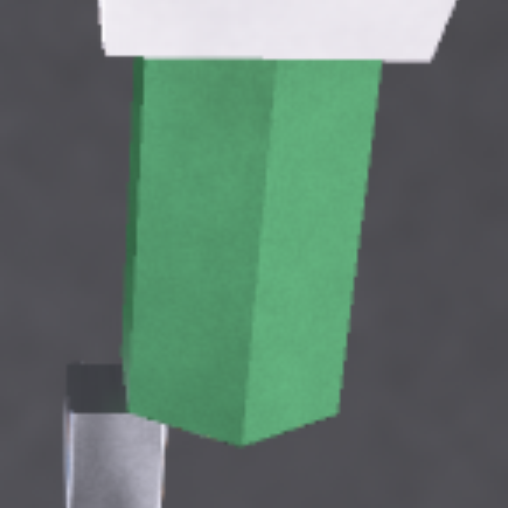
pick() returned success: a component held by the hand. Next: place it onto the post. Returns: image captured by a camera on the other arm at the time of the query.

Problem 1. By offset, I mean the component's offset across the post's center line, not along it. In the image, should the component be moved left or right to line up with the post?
Left
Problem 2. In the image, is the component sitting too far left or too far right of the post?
Right
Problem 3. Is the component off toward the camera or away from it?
toward
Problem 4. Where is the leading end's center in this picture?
(224, 386)
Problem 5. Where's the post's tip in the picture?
(115, 387)
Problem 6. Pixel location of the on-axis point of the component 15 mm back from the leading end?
(243, 163)
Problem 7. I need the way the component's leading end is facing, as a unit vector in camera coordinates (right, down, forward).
[-0.02, 0.91, 0.42]
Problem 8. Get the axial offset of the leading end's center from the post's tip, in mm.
1.5 mm
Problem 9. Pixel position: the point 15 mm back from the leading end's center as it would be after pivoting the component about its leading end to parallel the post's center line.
(243, 163)
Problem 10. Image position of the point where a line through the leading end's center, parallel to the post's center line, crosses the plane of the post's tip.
(223, 406)
